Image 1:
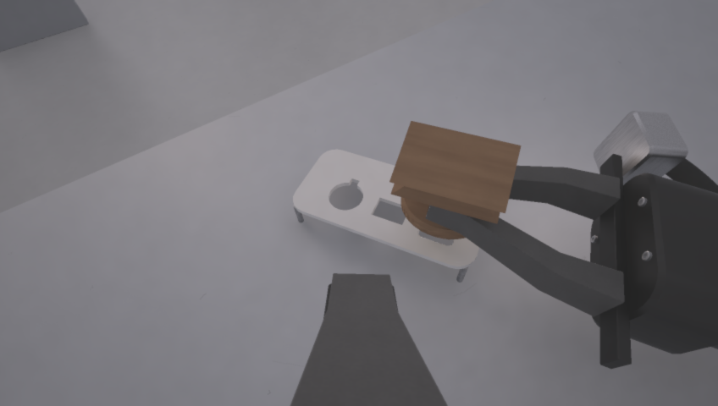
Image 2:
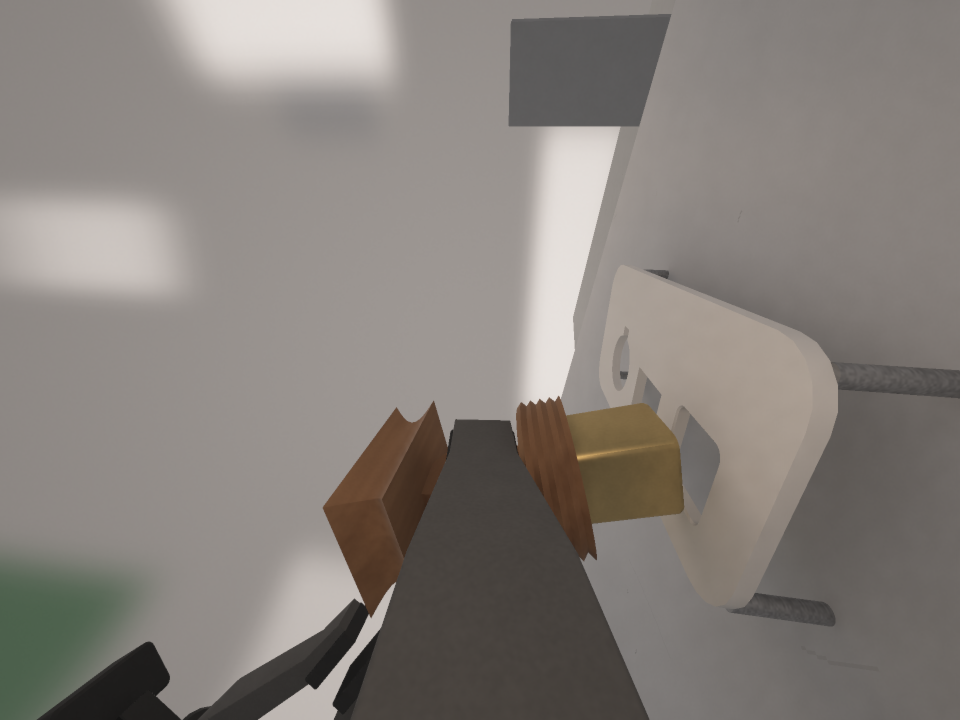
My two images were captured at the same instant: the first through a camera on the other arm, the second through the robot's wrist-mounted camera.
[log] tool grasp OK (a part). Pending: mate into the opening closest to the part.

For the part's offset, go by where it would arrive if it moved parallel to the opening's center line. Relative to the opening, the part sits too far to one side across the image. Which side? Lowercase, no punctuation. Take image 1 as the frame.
left
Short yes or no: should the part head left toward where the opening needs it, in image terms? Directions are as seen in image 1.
No
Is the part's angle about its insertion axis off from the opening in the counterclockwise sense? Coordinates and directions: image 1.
Yes.
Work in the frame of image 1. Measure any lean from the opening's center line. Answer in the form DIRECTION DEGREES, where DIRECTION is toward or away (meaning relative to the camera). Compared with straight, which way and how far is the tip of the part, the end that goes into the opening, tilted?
away 15
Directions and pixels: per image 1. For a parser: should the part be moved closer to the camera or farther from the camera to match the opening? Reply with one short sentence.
It should be moved closer to the camera.
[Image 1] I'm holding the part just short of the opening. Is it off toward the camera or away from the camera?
It's off away from the camera.
